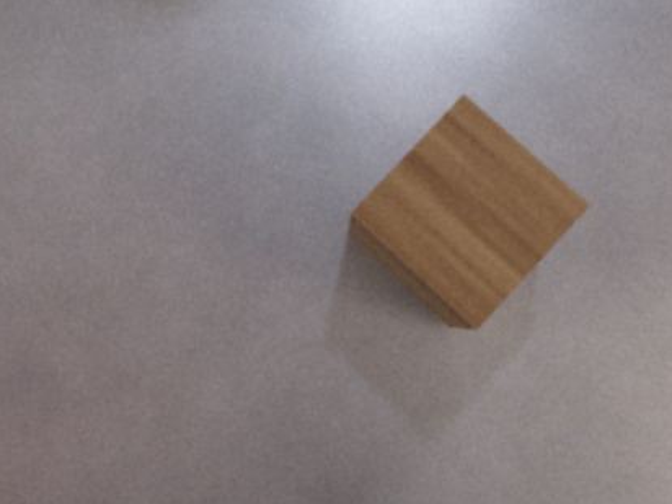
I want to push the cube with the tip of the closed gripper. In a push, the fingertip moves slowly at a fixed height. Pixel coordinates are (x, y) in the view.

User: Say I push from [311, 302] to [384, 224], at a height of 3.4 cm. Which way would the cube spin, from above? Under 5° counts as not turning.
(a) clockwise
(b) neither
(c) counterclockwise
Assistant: a
